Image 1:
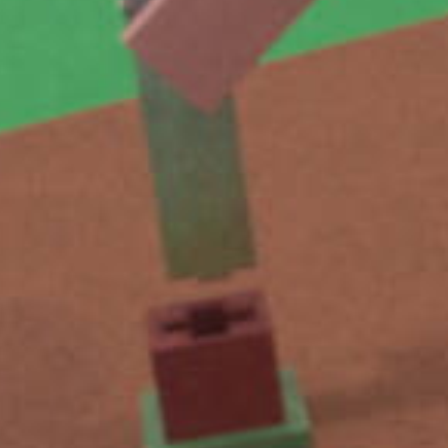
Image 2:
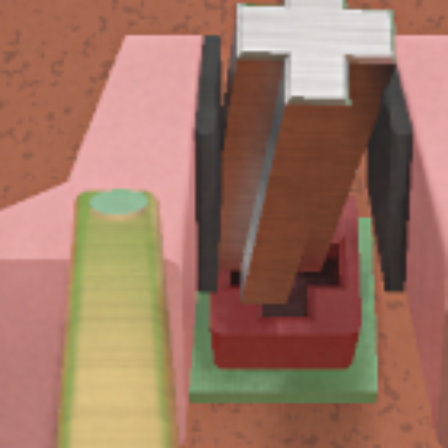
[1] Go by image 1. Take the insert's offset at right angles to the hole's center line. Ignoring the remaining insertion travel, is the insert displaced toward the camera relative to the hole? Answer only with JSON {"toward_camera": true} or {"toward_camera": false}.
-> {"toward_camera": true}
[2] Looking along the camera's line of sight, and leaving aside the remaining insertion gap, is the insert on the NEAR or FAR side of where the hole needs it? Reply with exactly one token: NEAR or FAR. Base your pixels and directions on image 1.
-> NEAR
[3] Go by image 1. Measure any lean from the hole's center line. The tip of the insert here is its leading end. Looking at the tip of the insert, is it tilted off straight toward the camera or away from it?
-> Toward
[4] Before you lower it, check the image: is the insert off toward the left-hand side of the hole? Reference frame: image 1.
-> No
